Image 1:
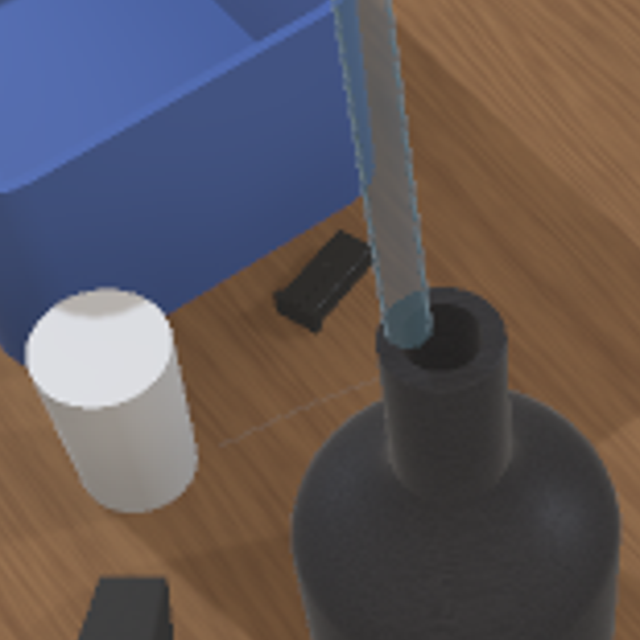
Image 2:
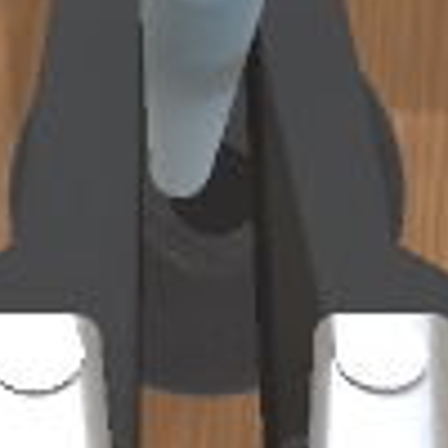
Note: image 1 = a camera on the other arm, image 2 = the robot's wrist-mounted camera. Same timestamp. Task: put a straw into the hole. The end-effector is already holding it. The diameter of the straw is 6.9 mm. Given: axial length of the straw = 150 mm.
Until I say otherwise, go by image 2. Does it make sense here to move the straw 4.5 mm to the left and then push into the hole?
No. That move goes the wrong way. Swing the straw's tail end 2° toward the bottom of the picture, pivoting on its tip. Move the straw 4.5 mm to the right. Then slide it straight in.
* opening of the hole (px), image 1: [441, 337]
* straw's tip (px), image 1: [408, 329]
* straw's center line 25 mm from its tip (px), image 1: [391, 213]
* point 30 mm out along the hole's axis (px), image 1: [430, 204]
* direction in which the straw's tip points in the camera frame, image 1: [0.04, 0.53, 0.85]
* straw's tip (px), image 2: [180, 166]
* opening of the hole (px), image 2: [218, 182]
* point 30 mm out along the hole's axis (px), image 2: [226, 174]
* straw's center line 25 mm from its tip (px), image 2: [182, 148]
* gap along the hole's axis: 4.5 mm
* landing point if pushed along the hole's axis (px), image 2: [179, 168]
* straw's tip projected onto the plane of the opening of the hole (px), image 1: [409, 347]
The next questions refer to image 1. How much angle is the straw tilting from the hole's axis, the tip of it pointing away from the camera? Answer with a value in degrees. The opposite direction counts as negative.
-2
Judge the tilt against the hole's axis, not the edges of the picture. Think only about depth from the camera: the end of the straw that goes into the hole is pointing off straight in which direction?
Toward the camera
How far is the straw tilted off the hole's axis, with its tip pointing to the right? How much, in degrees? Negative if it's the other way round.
+1
